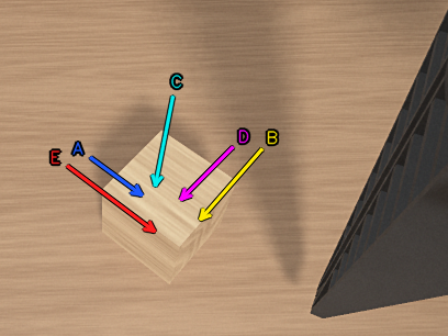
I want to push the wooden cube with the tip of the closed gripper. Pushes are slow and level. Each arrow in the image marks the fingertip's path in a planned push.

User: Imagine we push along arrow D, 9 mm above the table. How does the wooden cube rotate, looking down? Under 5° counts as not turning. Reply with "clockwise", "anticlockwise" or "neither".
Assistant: neither
